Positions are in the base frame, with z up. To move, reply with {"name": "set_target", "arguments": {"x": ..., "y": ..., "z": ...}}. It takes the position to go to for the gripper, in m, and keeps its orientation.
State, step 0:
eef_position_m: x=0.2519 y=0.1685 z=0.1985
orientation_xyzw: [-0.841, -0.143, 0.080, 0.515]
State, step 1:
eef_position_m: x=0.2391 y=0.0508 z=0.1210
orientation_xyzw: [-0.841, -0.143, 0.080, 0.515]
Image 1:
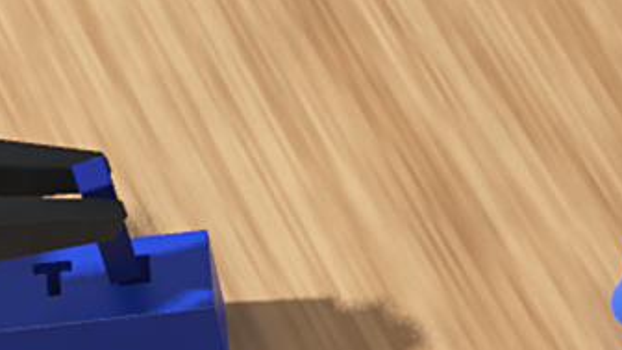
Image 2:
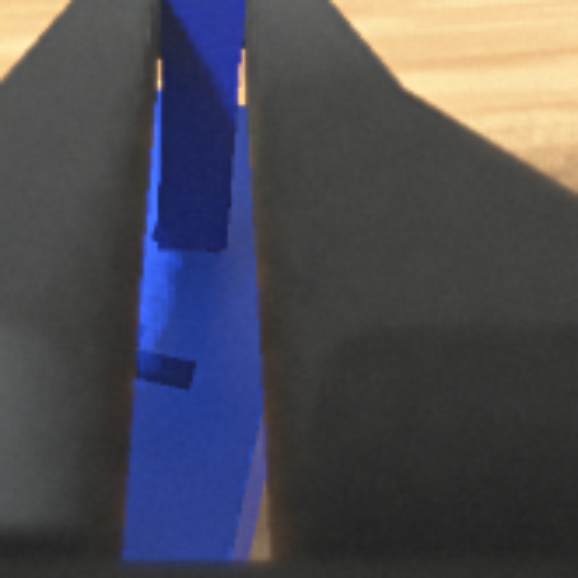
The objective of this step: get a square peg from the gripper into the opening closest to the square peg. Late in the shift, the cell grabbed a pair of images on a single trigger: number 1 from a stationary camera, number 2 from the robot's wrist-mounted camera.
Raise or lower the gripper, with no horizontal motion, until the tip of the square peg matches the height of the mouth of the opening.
{"name": "set_target", "arguments": {"x": 0.2391, "y": 0.0508, "z": 0.1181}}
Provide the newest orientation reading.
[-0.841, -0.143, 0.080, 0.515]
